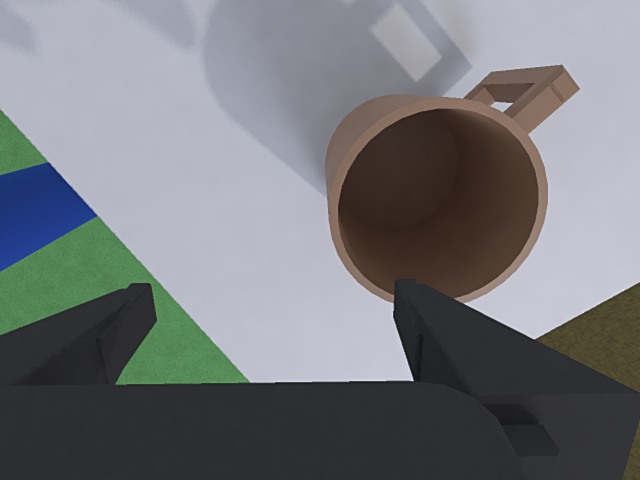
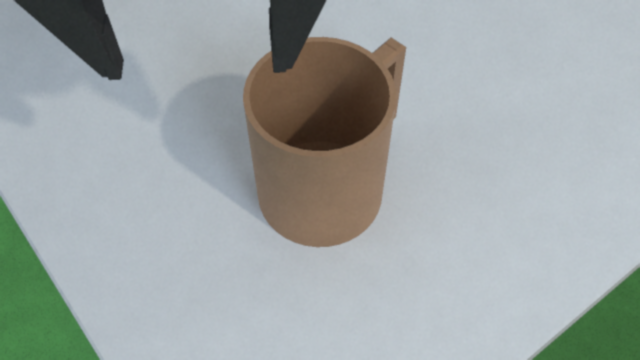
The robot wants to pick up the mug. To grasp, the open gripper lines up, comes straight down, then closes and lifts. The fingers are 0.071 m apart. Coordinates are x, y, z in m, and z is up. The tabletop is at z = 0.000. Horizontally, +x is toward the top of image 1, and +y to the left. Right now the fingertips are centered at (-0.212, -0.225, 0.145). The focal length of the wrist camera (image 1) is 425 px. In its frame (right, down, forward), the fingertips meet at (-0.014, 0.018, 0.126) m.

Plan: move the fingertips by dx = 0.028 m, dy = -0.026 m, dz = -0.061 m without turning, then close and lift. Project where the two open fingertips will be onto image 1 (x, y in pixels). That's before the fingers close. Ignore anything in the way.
(262, 172) and (435, 169)

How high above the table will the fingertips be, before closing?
0.084 m

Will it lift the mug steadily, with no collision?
Yes.
